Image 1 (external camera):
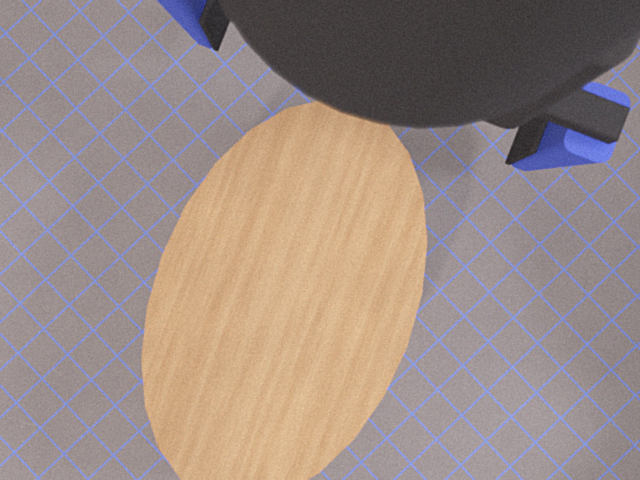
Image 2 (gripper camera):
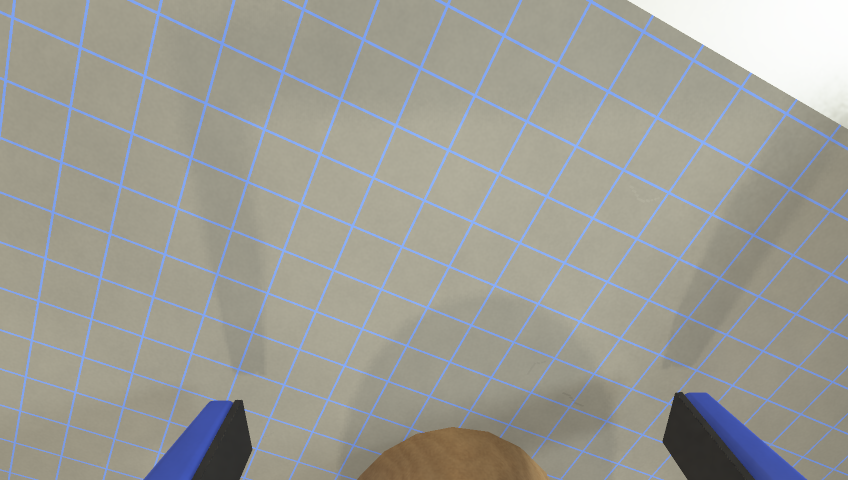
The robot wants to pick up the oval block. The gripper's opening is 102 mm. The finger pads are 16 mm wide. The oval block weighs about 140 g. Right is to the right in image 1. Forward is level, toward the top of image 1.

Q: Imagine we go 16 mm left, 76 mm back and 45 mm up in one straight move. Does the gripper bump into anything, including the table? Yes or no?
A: No
